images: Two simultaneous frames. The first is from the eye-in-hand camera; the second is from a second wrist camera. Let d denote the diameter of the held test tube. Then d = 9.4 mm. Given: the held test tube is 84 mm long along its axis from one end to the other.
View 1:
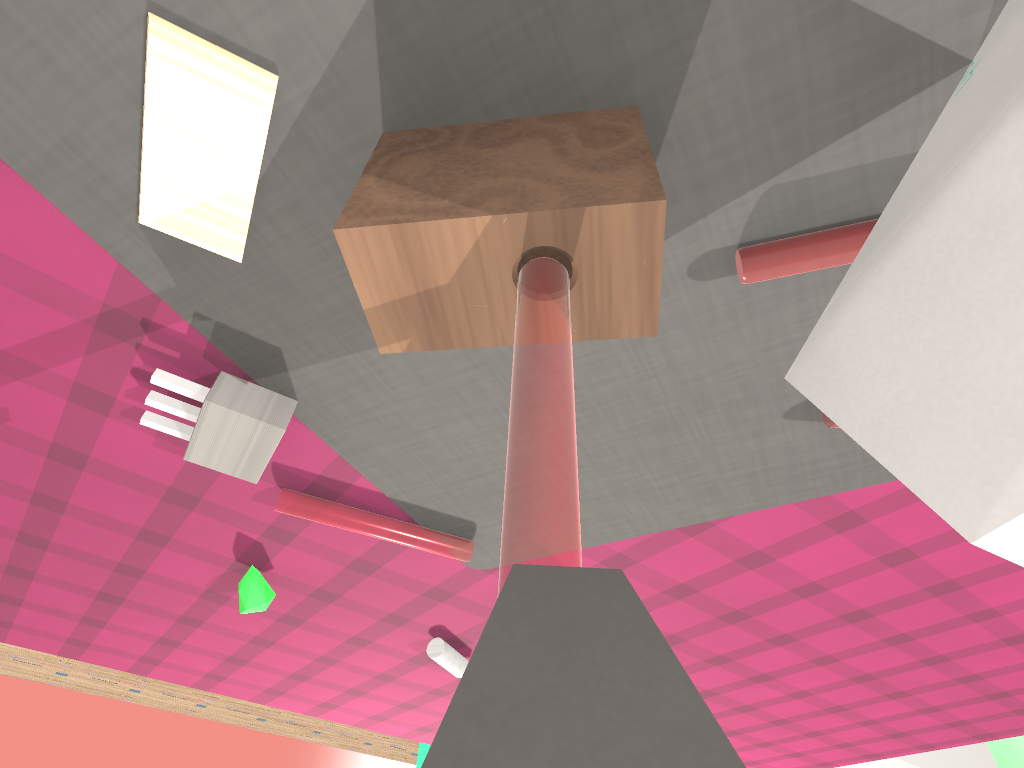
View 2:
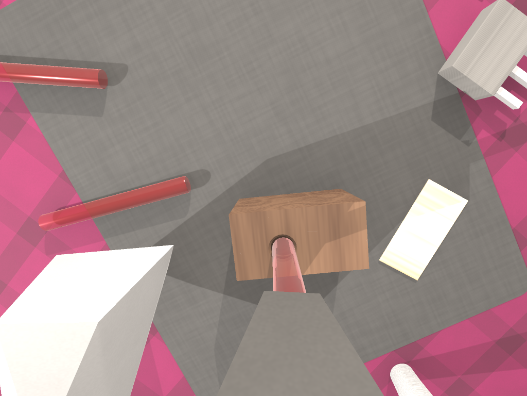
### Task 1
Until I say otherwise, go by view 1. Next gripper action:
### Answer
It's lined up and straight, so guide it straight in.
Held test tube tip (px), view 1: [543, 276]
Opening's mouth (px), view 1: [544, 274]
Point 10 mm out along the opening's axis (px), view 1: [544, 307]
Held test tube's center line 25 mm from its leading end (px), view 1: [542, 370]
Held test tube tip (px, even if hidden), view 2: [283, 247]
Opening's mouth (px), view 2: [282, 248]
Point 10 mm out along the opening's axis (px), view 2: [283, 256]
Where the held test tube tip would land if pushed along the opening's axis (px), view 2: [283, 247]
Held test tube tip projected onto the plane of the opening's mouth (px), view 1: [543, 276]
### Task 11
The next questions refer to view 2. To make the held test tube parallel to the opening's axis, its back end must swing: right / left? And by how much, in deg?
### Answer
0 deg
